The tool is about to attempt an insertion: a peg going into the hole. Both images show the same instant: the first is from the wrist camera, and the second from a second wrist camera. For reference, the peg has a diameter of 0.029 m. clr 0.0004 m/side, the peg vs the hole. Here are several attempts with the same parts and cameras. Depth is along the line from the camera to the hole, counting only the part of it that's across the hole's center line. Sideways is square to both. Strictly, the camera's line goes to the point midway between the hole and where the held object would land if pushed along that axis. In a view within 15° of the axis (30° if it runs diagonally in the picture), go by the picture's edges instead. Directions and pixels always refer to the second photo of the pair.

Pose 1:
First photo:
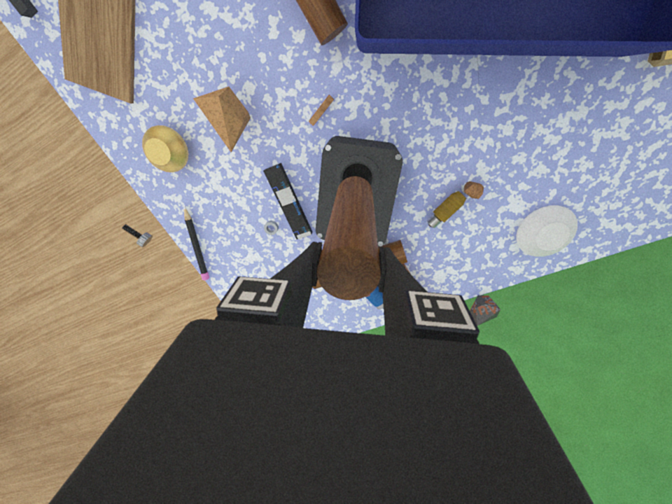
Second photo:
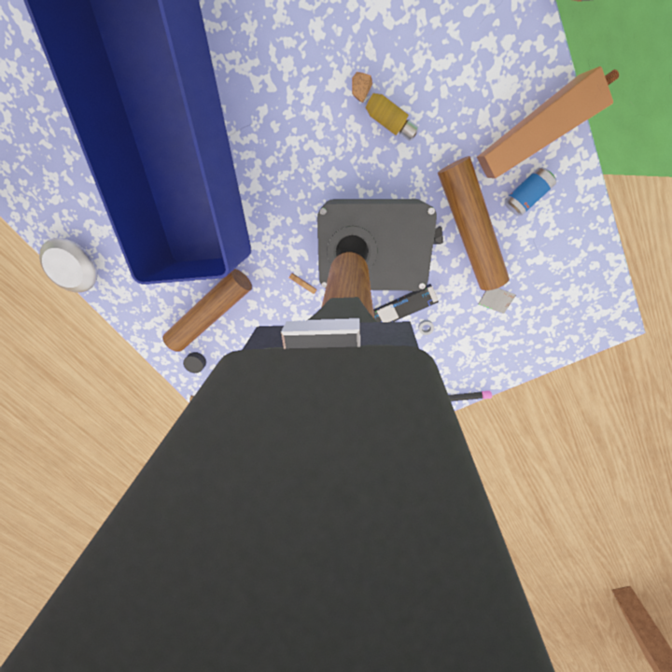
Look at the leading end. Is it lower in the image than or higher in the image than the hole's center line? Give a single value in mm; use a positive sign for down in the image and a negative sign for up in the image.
+1.5
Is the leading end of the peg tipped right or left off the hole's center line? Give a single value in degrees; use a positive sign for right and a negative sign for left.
0
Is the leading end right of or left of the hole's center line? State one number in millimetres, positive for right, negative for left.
-1.7
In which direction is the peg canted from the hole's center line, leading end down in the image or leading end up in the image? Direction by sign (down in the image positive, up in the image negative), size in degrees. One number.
0
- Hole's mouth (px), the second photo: (352, 252)
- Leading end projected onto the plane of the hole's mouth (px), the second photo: (350, 253)

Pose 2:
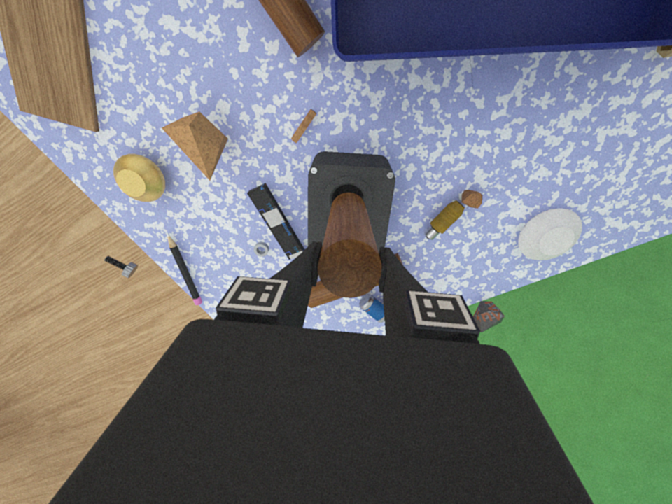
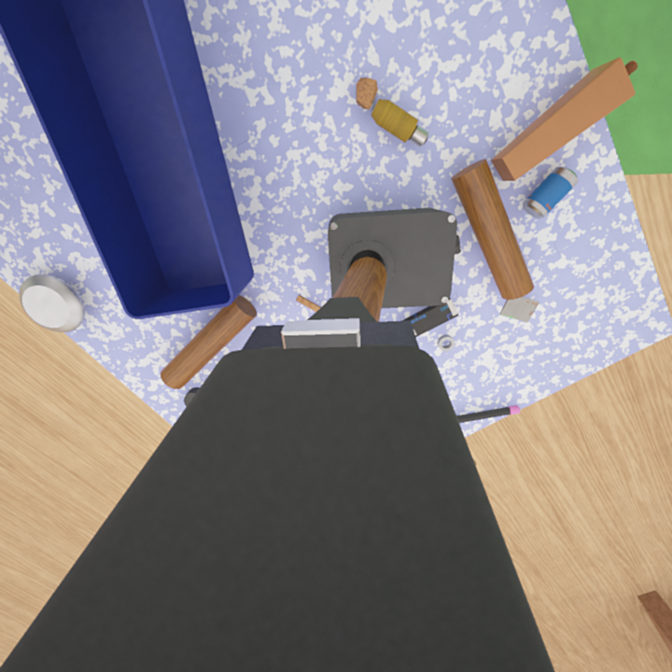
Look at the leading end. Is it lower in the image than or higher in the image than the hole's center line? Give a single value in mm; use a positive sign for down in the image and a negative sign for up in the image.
-0.1
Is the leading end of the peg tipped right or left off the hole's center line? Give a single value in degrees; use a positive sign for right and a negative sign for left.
+11
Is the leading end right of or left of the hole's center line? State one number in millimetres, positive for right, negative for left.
-2.3
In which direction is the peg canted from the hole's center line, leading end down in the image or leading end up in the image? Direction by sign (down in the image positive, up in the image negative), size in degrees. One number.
-1
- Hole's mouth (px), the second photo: (367, 268)
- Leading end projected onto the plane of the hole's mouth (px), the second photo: (364, 268)

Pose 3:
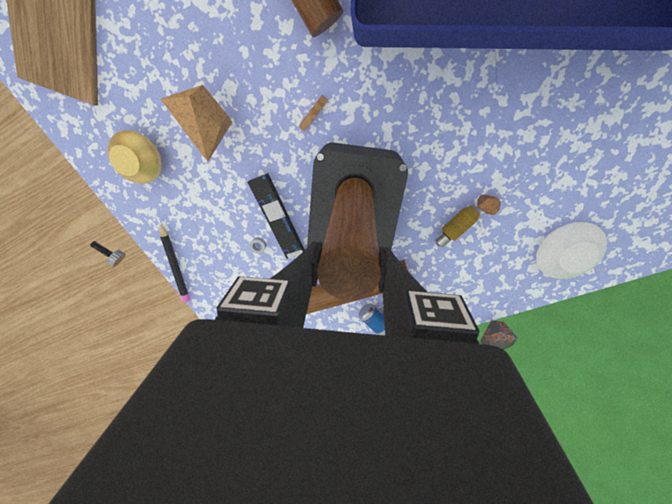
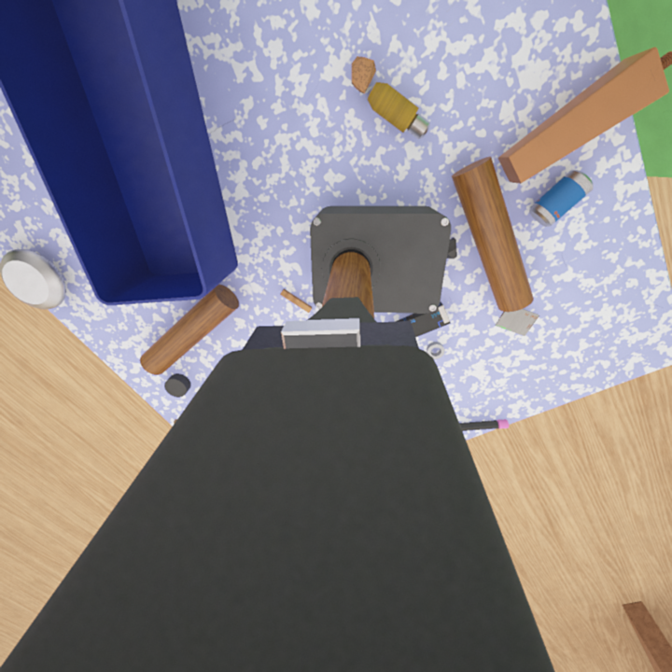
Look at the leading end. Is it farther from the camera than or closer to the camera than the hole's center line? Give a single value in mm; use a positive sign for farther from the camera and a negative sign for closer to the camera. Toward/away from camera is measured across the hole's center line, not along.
0.0
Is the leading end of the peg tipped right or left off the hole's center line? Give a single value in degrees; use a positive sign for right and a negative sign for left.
0
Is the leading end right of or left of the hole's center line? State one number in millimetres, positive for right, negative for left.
0.0
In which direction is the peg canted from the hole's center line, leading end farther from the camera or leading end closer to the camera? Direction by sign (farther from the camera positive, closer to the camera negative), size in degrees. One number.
0
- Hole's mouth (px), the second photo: (351, 269)
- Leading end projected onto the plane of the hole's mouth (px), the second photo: (351, 269)

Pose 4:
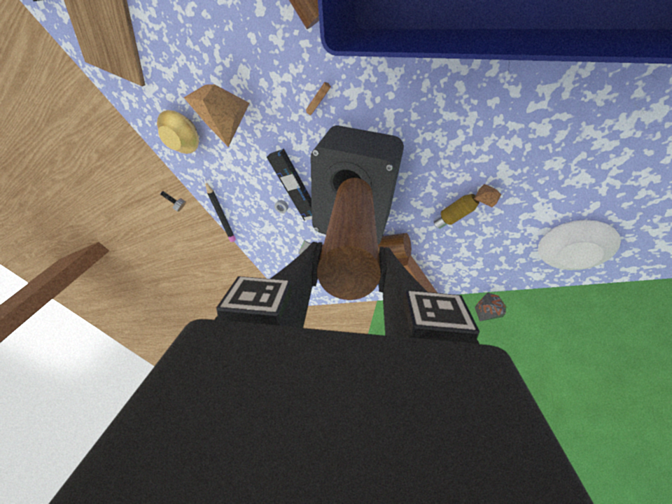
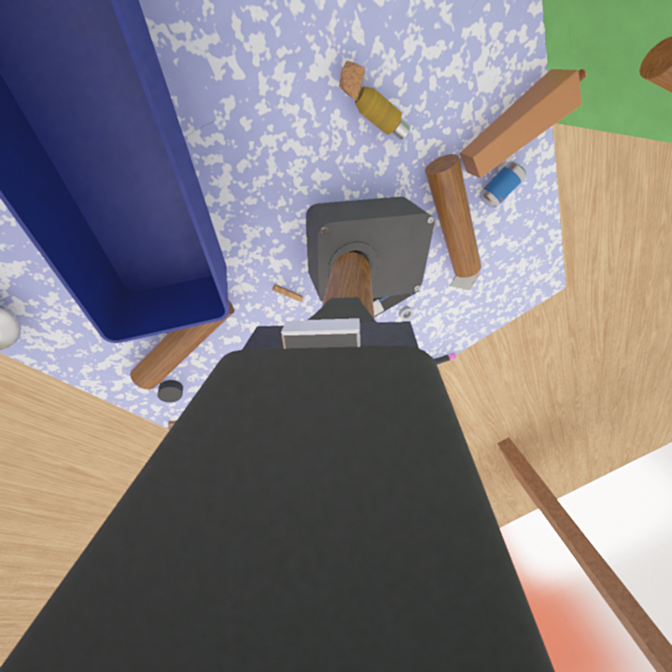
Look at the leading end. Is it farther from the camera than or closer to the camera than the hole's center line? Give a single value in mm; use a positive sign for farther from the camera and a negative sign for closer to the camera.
-19.4
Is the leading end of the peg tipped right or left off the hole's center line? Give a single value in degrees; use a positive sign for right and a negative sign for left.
+10
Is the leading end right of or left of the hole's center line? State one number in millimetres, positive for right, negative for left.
-3.8
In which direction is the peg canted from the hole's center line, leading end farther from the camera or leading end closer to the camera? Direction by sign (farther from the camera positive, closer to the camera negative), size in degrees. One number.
+21
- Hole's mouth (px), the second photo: (353, 267)
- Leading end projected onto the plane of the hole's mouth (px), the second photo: (339, 253)

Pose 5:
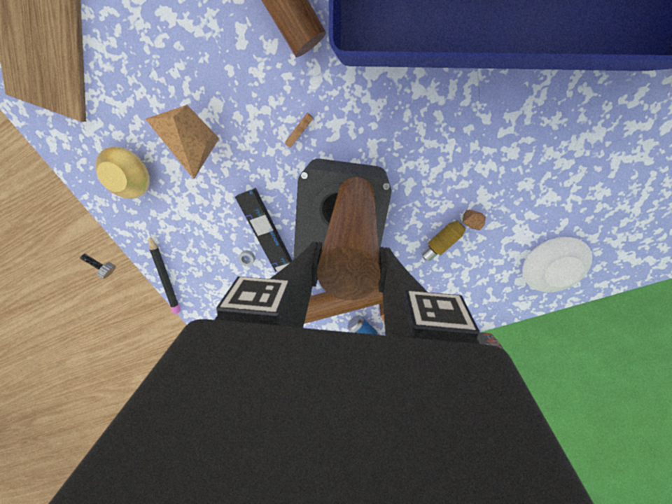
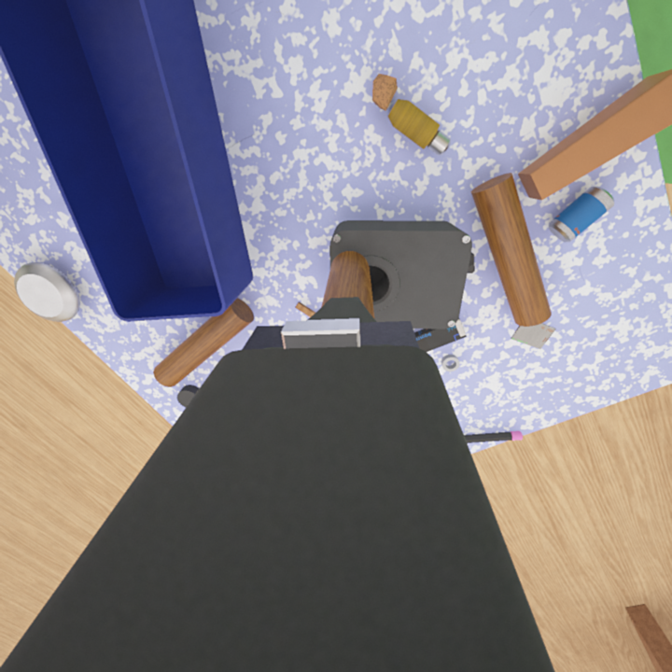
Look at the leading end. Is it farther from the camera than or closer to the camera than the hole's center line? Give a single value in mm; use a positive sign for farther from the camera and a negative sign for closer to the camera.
-12.6
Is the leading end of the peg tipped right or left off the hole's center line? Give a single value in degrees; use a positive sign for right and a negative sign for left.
0
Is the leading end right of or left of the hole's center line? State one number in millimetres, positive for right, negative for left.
-15.4
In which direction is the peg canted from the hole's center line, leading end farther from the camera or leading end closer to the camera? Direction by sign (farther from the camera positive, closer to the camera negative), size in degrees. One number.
-1
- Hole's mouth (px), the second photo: (370, 285)
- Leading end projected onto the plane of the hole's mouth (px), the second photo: (349, 269)
